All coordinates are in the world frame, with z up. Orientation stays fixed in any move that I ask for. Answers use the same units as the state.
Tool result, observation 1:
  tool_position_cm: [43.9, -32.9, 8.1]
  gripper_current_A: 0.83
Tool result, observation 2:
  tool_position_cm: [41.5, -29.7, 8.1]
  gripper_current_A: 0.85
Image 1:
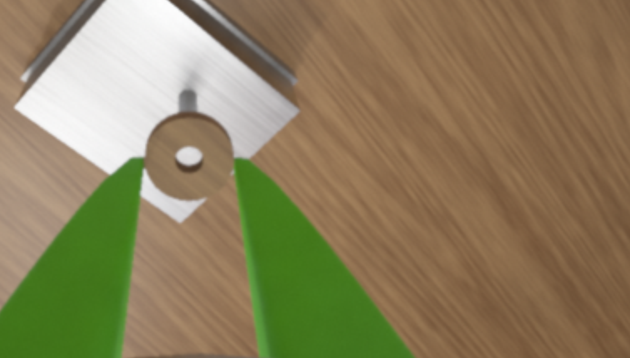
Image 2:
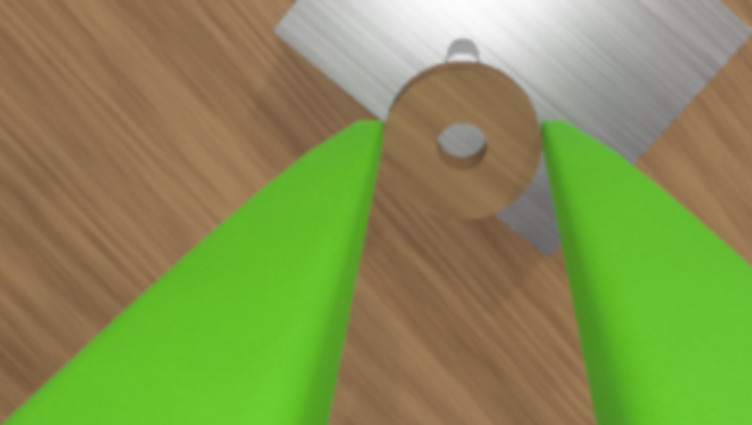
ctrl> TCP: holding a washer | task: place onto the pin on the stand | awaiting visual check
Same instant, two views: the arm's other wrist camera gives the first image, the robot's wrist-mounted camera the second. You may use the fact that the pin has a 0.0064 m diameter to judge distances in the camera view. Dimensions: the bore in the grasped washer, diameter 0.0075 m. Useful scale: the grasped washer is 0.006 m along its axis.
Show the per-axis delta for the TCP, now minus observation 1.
[-2.4, 3.2, 0.0]
